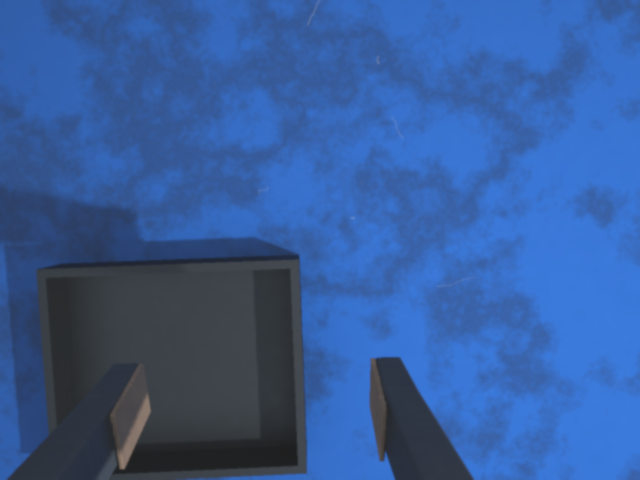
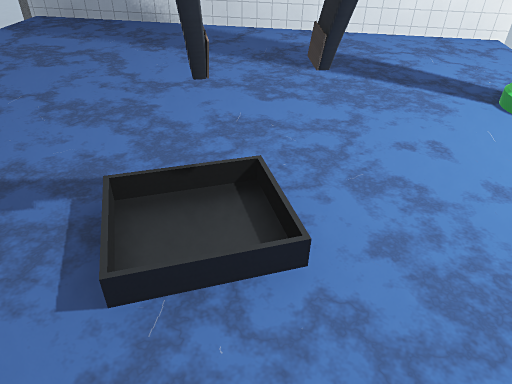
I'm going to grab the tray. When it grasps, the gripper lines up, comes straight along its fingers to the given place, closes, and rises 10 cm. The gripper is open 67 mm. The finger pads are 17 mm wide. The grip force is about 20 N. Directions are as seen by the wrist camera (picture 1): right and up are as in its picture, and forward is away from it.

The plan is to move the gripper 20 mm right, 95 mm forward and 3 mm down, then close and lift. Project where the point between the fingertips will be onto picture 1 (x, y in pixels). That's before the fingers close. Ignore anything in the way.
[323, 334]

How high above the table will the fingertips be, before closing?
9 mm

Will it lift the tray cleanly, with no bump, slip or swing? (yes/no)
yes

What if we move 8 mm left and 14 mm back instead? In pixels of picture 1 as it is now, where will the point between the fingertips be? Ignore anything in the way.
[222, 399]

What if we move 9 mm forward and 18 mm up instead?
[262, 320]

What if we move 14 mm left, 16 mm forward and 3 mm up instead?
[223, 361]

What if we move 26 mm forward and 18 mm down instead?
[268, 413]

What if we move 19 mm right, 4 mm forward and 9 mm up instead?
[321, 352]

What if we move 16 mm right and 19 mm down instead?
[311, 448]

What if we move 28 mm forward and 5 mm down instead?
[268, 377]

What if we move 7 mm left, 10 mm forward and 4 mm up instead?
[241, 362]
